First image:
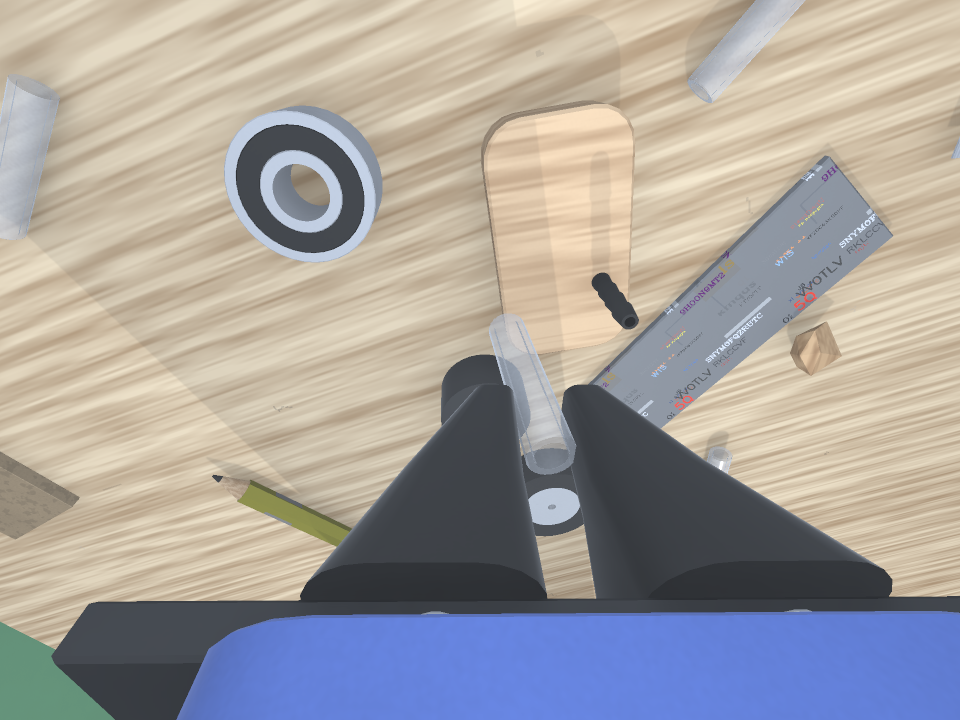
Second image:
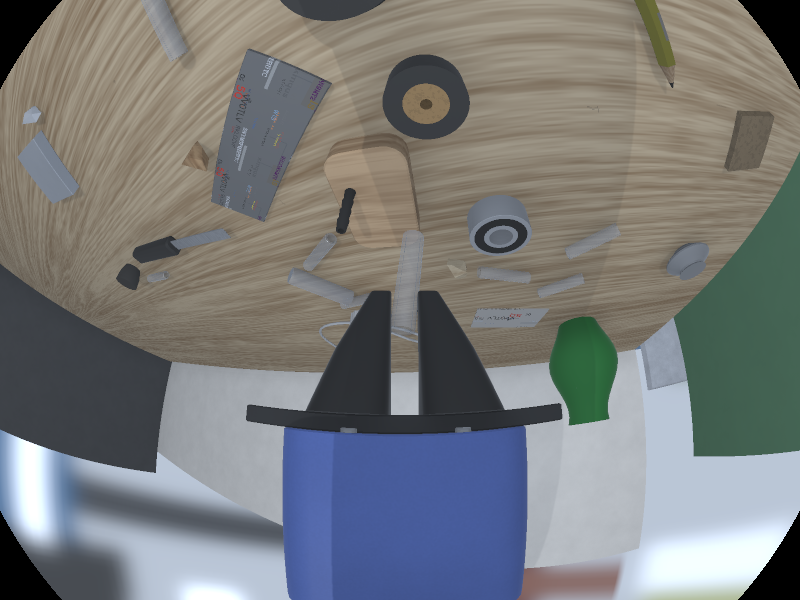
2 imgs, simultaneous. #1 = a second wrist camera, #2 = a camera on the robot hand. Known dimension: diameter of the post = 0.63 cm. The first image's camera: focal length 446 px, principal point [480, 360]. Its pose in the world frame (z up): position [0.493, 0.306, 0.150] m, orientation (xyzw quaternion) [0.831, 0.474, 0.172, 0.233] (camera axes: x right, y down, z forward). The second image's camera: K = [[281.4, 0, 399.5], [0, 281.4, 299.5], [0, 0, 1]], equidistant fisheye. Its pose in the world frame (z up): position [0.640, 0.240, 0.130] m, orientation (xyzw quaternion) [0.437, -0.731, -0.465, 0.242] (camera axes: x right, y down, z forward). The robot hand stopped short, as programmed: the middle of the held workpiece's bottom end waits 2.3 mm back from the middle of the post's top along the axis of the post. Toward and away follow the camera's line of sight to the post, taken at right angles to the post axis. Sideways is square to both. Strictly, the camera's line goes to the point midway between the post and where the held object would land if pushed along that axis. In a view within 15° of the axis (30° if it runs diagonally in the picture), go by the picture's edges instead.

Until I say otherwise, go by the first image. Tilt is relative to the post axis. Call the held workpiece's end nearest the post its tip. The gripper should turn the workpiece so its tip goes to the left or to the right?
So the tip goes to the right.
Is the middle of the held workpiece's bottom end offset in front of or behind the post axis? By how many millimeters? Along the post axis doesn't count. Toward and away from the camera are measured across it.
16.5 mm in front
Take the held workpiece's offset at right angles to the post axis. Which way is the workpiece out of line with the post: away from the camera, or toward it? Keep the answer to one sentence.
It is out of line toward the camera.
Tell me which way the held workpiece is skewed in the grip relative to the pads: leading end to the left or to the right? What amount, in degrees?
6.7° left
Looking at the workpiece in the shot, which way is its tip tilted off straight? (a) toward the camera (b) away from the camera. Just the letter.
a
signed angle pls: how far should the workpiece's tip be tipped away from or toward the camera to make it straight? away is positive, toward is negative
+2.2°
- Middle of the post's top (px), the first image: [630, 322]
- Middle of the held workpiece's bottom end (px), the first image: [506, 328]
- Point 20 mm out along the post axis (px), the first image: [658, 361]
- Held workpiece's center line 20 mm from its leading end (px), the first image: [521, 371]
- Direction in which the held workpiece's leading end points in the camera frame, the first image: [-0.13, -0.56, 0.82]
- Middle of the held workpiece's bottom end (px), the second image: [413, 236]
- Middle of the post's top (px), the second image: [340, 230]
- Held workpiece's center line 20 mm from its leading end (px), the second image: [409, 272]
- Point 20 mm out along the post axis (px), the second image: [333, 265]
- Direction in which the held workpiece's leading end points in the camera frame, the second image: [0.12, -0.88, 0.46]
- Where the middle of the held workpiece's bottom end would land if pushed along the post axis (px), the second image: [413, 232]
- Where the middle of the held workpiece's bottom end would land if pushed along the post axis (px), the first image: [505, 324]
